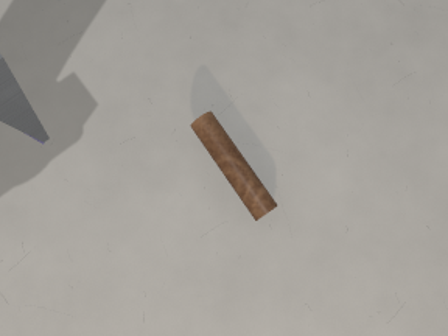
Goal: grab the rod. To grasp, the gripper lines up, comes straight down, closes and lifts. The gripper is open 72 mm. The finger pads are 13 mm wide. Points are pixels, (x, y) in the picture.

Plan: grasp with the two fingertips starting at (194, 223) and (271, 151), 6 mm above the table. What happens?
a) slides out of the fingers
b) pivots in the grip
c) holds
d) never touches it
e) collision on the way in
c
